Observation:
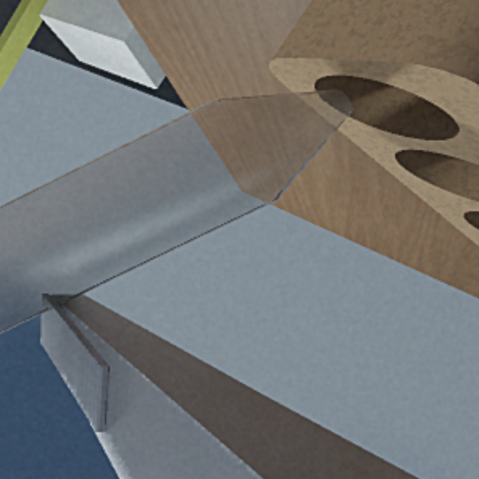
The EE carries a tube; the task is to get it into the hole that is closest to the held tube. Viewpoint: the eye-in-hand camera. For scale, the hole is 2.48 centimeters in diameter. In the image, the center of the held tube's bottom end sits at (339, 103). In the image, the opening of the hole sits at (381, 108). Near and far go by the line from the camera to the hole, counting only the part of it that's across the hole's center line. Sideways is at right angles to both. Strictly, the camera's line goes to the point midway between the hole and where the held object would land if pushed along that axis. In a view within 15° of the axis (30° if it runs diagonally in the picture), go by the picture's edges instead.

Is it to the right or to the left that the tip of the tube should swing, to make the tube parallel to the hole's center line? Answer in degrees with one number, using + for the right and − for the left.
-26

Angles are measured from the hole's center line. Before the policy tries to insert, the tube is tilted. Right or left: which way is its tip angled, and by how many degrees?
Right, 26 degrees

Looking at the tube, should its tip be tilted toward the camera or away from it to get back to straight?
toward

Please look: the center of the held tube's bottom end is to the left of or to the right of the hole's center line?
left

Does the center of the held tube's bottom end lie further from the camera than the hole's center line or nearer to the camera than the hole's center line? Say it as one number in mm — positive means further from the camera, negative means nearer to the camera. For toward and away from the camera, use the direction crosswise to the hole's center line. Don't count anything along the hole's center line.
-4.9

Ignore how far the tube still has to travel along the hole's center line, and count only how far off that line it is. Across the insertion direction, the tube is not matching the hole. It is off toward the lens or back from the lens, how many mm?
Toward the lens, 4.9 mm.
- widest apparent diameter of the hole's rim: 152 px
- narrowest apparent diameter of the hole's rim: 46 px
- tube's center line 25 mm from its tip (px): (219, 162)
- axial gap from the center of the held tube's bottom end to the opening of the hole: 3.6 mm
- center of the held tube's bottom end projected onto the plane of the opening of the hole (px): (351, 86)
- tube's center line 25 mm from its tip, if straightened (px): (261, 212)
